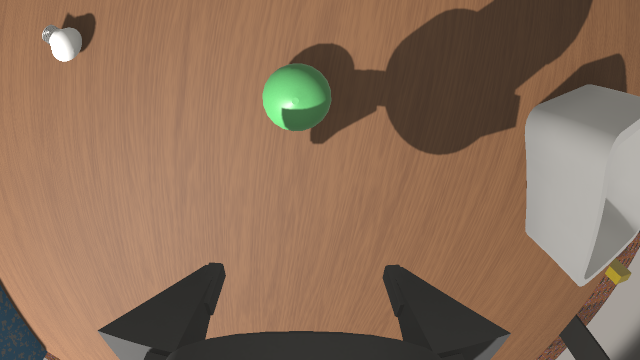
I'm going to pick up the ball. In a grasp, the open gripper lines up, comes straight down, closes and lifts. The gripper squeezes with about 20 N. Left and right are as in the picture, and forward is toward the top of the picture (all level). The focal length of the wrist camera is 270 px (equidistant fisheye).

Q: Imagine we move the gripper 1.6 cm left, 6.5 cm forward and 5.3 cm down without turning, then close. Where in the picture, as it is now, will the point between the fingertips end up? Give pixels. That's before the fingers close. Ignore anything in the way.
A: [272, 101]

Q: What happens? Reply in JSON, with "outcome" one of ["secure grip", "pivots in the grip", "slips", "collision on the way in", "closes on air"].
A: {"outcome": "secure grip"}
